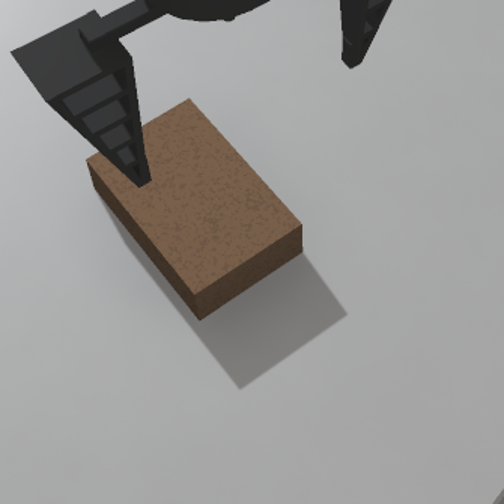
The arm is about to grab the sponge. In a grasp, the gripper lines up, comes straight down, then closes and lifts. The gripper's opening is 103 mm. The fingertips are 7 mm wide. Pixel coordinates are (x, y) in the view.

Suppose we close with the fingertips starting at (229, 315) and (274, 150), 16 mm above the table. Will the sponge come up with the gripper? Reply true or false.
false
